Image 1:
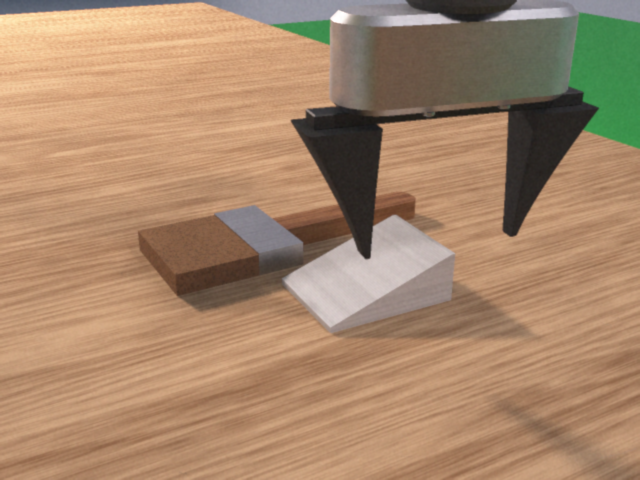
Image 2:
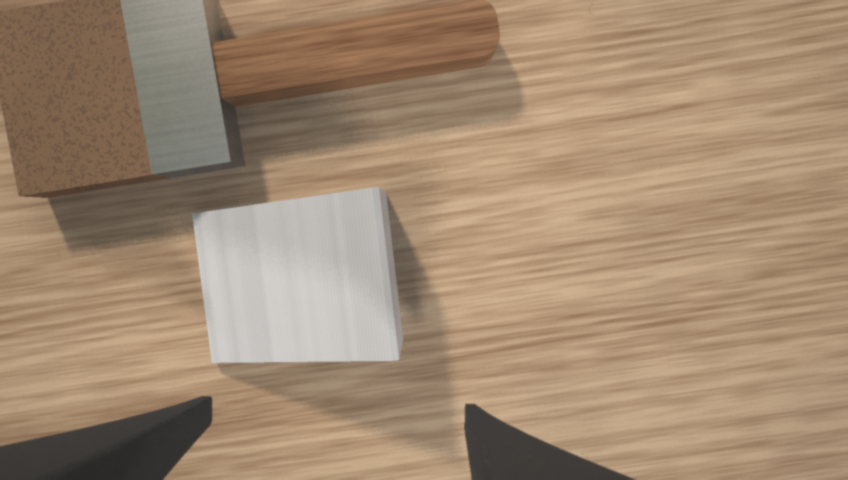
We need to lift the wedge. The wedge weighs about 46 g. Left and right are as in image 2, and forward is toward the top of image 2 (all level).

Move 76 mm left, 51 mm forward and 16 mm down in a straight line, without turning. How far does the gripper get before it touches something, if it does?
All the way
